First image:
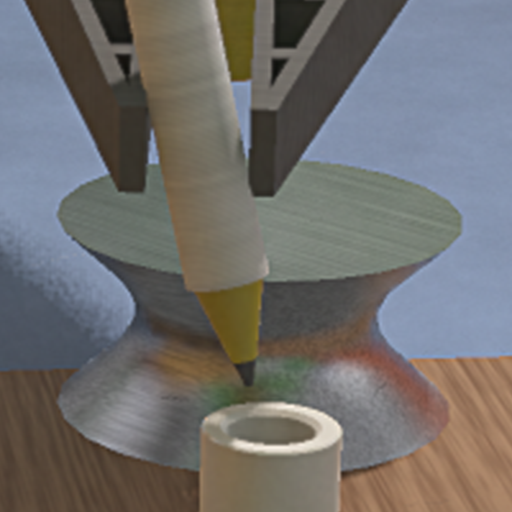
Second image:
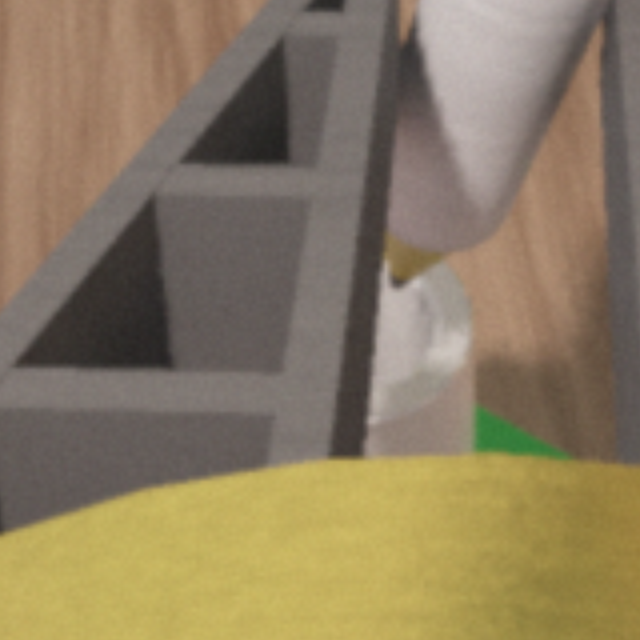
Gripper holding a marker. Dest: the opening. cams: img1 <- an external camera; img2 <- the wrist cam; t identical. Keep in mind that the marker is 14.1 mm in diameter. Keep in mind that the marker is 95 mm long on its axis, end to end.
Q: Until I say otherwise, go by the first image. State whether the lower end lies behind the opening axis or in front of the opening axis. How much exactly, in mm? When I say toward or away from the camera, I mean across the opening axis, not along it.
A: 0 mm
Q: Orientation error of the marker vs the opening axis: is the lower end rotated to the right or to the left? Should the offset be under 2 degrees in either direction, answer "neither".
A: Right
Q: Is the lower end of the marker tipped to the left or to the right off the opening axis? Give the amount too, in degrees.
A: Right, 13 degrees
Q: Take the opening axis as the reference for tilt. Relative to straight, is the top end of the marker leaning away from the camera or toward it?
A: It leans 6 degrees away from the camera.
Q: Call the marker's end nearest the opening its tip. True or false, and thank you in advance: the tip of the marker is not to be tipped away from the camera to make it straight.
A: False
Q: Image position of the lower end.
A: (249, 385)
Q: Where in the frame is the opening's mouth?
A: (271, 426)
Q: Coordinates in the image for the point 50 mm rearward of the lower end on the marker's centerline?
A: (189, 97)
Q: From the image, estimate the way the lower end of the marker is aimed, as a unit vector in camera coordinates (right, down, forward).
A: [0.22, 0.96, 0.19]
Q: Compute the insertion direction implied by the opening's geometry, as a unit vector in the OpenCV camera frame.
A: [0.02, 0.94, 0.33]
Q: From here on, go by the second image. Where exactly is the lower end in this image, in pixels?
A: (396, 284)
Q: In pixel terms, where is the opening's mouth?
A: (360, 322)
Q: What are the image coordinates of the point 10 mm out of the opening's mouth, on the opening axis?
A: (356, 263)
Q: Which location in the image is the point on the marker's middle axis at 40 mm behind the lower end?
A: (492, 49)
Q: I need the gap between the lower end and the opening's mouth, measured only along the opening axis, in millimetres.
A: 7 mm
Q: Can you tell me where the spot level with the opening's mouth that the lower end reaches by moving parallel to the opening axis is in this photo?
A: (398, 325)
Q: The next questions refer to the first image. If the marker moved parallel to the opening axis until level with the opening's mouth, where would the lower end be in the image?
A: (248, 425)
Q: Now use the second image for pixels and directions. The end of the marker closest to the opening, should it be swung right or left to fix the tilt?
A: It should be swung right.
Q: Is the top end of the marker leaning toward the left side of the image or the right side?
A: Right side
